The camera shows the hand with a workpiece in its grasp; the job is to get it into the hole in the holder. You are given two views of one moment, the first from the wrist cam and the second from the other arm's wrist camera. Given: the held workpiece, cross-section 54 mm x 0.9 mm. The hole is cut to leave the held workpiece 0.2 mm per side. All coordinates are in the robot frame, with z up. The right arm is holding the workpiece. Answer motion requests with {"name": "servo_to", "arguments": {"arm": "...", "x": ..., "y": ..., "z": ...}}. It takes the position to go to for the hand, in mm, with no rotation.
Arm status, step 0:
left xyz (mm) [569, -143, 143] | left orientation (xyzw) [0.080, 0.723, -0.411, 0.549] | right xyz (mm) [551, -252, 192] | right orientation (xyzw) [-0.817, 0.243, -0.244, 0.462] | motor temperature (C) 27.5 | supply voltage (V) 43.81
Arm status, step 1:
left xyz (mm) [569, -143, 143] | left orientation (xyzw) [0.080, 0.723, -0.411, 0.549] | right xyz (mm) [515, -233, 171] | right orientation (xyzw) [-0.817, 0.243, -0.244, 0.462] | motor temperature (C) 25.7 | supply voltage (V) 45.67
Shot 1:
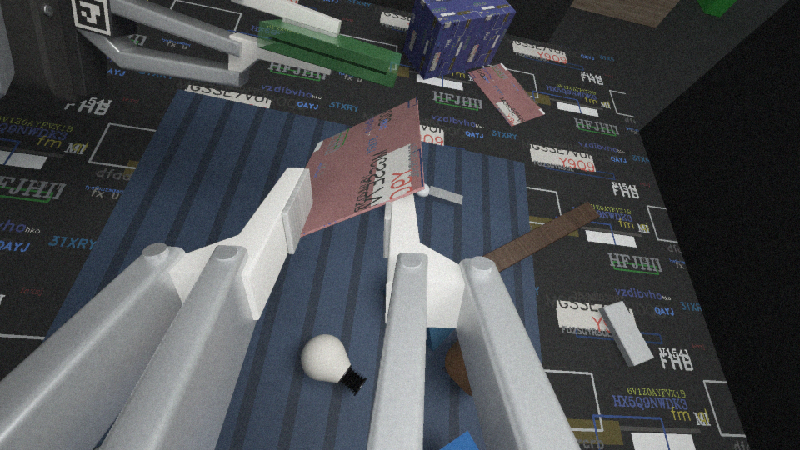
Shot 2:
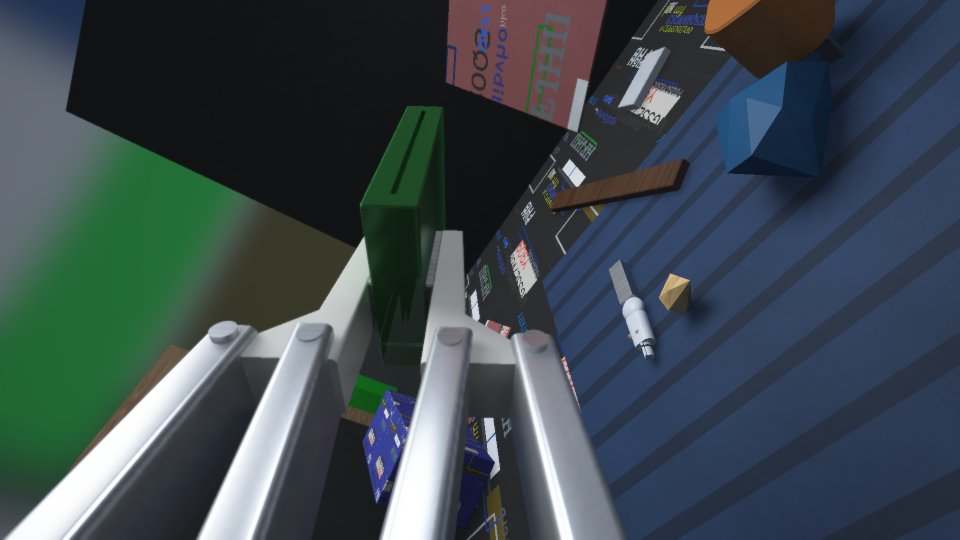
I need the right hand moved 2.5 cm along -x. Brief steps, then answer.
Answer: Now at [515, -233, 171]
Move by [-25, 0, 0]
x: 515 - 25 = 490
y: -233 + 0 = -233
z: 171 + 0 = 171
Answer: {"name": "servo_to", "arguments": {"arm": "right", "x": 490, "y": -233, "z": 171}}
